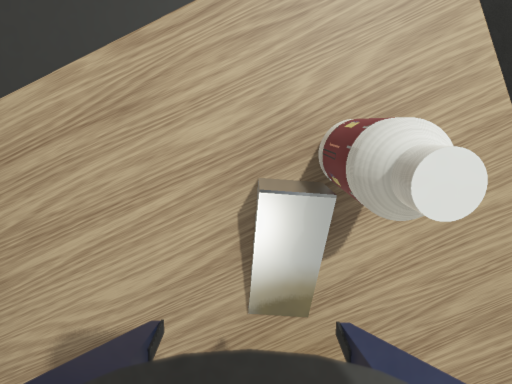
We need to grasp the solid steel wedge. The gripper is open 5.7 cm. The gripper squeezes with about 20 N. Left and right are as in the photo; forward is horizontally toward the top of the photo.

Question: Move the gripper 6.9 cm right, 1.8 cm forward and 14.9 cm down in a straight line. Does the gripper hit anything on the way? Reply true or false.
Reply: true
